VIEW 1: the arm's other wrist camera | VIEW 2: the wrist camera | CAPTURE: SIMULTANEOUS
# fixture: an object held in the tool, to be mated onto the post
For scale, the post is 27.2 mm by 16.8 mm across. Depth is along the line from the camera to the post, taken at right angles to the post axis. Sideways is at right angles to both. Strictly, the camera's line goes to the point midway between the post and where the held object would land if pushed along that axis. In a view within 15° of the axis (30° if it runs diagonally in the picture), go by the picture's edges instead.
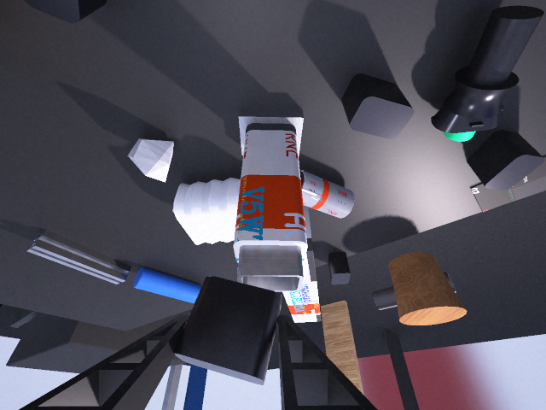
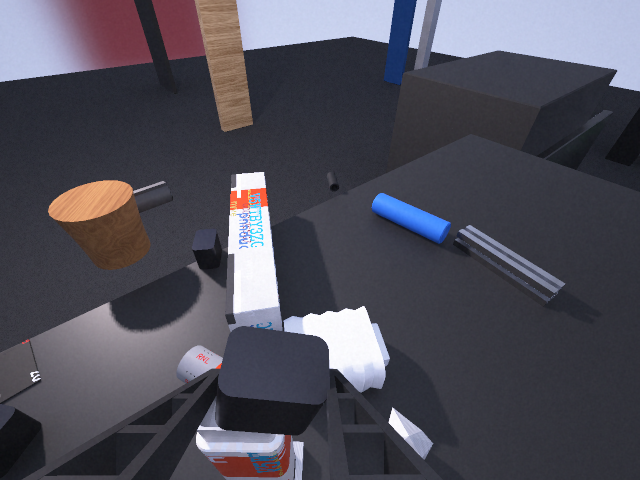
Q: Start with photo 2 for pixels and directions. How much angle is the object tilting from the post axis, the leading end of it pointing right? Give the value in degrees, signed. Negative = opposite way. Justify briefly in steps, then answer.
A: Leading end at [265, 399]
20 mm back along its center line: [273, 374]
If it were straight, that would be at [258, 373]
The difference has a component of 14.5 px right
At about 3.39 px/mm, that's 14.5 / 3.39 = 4.3 mm
Its tail end leans asin(4.3 / 20) = 12° that way, so its leading end points left
Answer: -12

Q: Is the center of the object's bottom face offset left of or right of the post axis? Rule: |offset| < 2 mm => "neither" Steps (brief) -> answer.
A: Leading end at [265, 399], post at [236, 404]
Gap along the axis ≈ 3.9 mm
Pushed straight on, it lands at [266, 403]
Its miss has a component of 28.5 px right
Scale that way ≈ 3.0 px/mm
Offset = 28.5 / 3.0 = 9.5 mm
Answer: right

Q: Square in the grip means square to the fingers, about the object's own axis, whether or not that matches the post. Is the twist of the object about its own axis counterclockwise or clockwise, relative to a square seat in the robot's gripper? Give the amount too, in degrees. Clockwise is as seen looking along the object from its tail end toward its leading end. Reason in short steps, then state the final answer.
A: Across its leading end, its midline runs from [219, 394] to [308, 403]
Square in the fingers, that would run from [219, 394] to [308, 403]
So it's rolled about 0°
Answer: 0 degrees
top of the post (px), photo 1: [270, 284]
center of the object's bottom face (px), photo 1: [244, 293]
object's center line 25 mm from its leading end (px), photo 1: [222, 360]
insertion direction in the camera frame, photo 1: [0.00, -0.77, 0.64]
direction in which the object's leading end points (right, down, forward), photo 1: [0.24, -0.74, 0.63]
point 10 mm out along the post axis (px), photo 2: [231, 392]
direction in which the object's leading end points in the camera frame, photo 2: [-0.25, 0.72, 0.64]
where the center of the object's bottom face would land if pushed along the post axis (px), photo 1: [244, 284]
